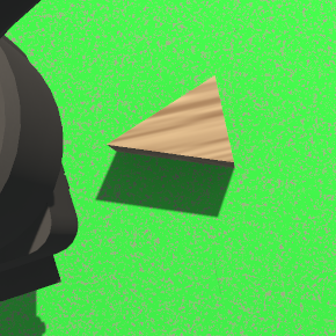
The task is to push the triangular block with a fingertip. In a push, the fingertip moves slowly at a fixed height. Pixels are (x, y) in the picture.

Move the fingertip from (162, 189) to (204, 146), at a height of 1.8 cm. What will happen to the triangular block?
It slides, and turns counterclockwise by about 20° (seen from above).
